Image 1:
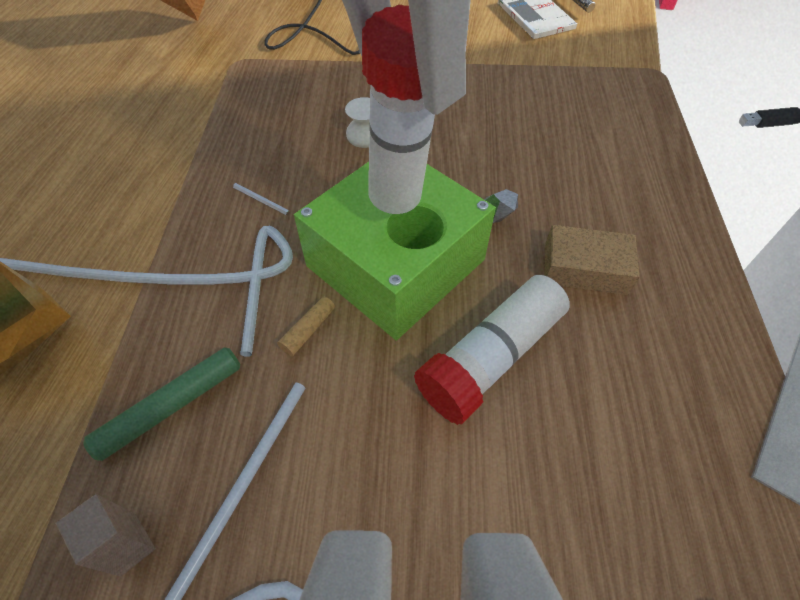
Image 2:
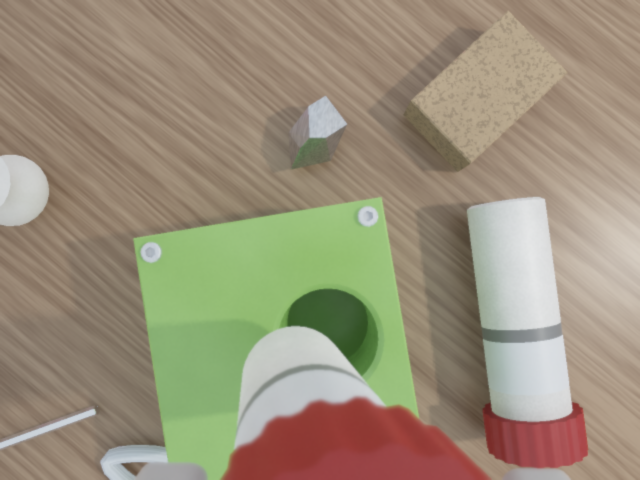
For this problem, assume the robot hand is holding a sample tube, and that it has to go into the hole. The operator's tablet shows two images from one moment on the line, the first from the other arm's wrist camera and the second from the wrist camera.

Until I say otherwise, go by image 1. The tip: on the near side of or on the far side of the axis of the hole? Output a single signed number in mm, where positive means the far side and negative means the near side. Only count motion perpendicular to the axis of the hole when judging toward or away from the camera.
+3
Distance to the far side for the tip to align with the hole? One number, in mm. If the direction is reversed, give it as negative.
-3
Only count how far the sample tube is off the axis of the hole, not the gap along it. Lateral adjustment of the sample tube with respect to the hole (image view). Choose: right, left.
Right
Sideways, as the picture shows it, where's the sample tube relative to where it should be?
Too far left
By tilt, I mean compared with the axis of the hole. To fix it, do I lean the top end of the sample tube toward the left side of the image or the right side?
Left side
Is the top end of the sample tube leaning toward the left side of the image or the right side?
Right side
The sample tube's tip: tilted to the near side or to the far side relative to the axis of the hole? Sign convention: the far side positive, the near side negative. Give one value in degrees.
+7
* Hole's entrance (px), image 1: x=415, y=224
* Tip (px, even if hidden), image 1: x=394, y=193
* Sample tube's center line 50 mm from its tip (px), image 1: x=401, y=122
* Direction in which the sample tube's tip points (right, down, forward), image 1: [-0.06, 0.45, 0.89]
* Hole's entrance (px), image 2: x=328, y=339
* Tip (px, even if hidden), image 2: x=294, y=377
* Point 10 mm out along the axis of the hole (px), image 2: x=328, y=345
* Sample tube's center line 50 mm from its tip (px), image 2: x=316, y=450
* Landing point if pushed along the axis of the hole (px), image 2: x=298, y=361
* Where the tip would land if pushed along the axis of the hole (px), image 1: x=395, y=220
